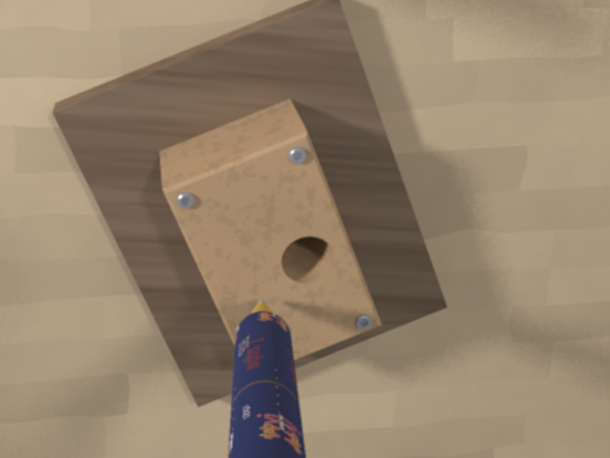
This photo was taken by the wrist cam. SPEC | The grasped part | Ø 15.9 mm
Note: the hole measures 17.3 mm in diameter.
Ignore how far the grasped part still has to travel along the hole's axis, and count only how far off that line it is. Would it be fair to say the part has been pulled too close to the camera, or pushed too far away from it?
pushed

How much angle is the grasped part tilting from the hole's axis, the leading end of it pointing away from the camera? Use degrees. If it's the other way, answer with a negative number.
18

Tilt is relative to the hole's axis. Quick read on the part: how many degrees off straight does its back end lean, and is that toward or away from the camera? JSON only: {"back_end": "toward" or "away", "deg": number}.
{"back_end": "toward", "deg": 18}

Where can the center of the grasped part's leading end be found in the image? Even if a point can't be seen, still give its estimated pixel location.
[262, 301]

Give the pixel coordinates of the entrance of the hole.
[307, 259]

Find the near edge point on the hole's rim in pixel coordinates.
[300, 237]

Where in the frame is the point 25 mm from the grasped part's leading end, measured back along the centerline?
[263, 330]

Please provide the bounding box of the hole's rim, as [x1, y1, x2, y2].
[281, 236, 333, 283]

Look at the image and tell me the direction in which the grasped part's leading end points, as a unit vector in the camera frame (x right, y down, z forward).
[0.04, 0.00, 1.00]

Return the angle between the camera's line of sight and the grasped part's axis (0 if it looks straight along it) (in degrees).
18

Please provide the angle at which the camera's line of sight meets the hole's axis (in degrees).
34

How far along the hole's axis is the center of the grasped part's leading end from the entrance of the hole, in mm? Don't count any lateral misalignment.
4.9 mm

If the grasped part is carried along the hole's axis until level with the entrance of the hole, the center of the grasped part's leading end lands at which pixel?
[260, 292]

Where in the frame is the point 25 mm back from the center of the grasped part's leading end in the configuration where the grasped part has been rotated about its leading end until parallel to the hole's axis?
[275, 353]
